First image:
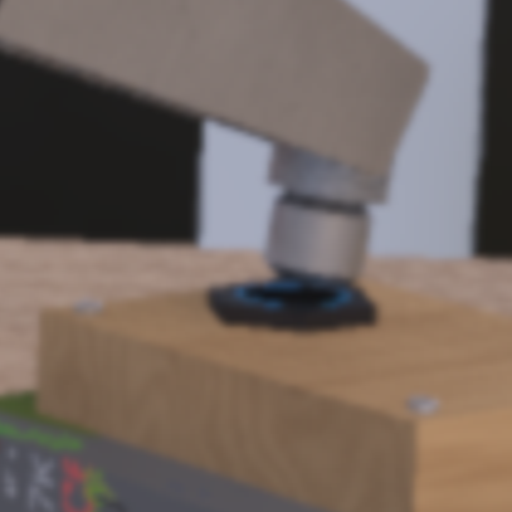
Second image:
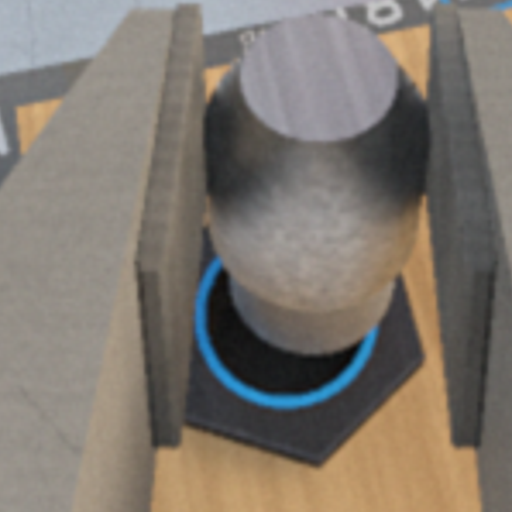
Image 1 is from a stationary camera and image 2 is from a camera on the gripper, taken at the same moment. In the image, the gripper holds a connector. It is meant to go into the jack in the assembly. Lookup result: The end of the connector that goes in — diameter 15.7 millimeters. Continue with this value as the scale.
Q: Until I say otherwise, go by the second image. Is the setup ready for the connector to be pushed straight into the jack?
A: No. Swing the connector's top 8.9° to the near side, pivoting on its bottom. Move the connector 2.4 mm left and 1.8 mm to the near side. Then guide it straight in.
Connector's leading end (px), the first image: [310, 282]
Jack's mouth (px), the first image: [292, 294]
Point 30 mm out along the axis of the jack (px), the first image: [300, 101]
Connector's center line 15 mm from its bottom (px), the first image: [327, 186]
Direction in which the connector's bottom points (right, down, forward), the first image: [-0.17, 0.96, 0.23]
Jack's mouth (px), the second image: [286, 312]
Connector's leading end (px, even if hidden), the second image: [311, 287]
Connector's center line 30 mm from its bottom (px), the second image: [317, 110]
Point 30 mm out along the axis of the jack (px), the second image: [288, 194]
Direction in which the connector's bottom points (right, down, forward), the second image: [-0.02, 0.69, 0.73]
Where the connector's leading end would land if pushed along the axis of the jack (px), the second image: [311, 295]
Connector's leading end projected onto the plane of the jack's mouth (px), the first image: [309, 296]
